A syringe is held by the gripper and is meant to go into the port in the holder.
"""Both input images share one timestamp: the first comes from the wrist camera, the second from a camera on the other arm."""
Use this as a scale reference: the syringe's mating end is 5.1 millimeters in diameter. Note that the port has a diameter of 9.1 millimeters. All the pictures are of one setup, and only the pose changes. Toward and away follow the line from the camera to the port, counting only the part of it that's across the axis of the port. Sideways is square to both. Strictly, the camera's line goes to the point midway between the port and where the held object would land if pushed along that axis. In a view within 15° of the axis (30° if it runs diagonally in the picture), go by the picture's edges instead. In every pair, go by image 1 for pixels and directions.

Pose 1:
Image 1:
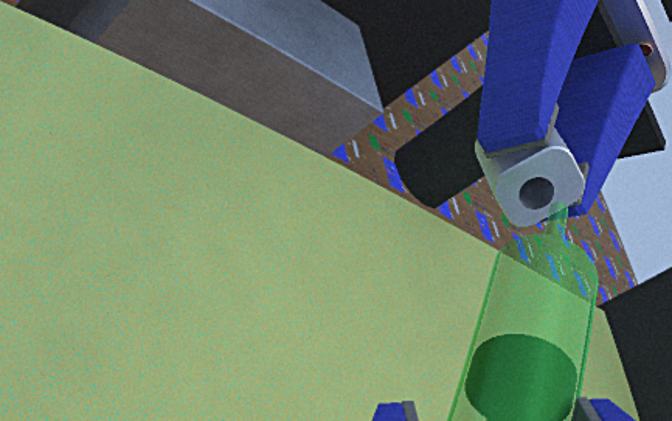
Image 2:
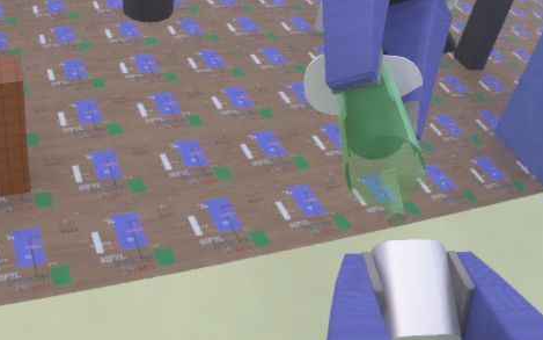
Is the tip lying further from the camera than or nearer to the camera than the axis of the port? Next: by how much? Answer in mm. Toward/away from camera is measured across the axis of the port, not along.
0.6 mm nearer
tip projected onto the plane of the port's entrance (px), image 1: [547, 185]

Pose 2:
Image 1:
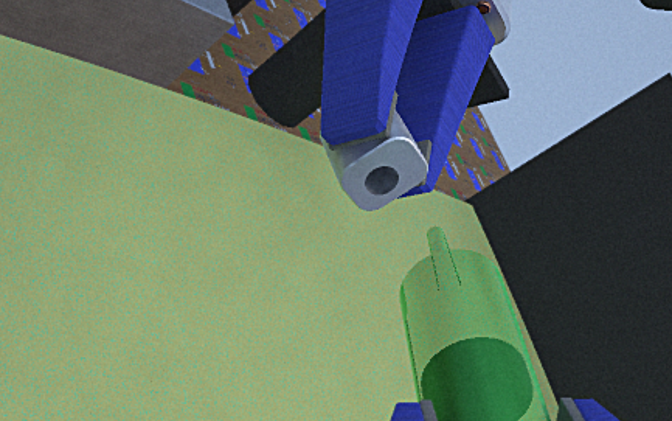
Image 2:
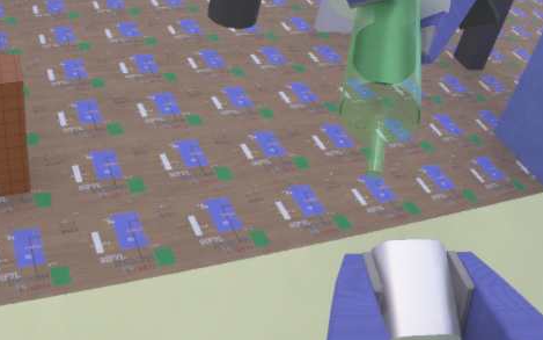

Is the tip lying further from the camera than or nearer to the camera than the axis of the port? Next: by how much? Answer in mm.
3.5 mm further
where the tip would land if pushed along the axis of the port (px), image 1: [407, 179]
